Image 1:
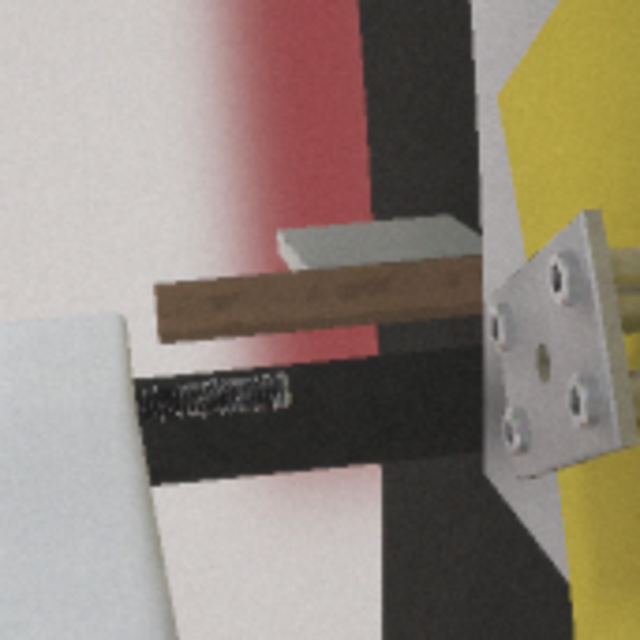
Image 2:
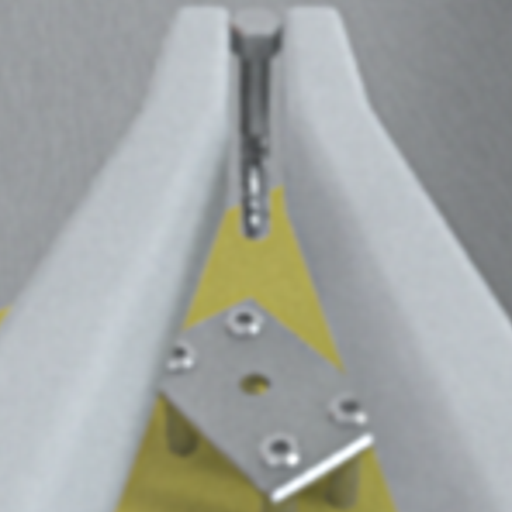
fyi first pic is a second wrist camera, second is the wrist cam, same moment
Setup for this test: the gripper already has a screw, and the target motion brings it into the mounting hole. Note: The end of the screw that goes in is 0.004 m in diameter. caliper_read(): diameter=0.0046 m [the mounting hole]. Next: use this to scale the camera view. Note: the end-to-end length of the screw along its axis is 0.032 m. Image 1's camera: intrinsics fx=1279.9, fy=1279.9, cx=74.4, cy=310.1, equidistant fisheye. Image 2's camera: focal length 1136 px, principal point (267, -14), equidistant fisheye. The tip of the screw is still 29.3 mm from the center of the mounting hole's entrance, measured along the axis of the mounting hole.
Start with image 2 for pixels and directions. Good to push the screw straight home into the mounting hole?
Yes. It's lined up and straight, so push it straight in.
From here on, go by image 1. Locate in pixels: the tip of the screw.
(286, 390)
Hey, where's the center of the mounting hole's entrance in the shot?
(543, 363)
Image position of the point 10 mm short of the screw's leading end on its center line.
(194, 399)
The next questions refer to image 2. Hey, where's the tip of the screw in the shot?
(254, 231)
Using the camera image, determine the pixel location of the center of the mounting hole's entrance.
(254, 384)
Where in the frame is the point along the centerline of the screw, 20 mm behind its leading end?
(254, 104)
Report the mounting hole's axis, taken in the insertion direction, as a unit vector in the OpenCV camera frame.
[-0.01, 0.90, 0.43]
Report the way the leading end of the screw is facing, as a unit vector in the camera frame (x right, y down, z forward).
[-0.01, 0.90, 0.43]
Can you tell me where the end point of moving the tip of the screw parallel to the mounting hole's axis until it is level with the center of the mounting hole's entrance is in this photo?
(254, 384)
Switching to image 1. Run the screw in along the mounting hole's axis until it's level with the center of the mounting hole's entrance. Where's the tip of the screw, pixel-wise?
(543, 363)
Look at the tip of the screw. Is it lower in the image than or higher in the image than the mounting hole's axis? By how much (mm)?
0.0 mm
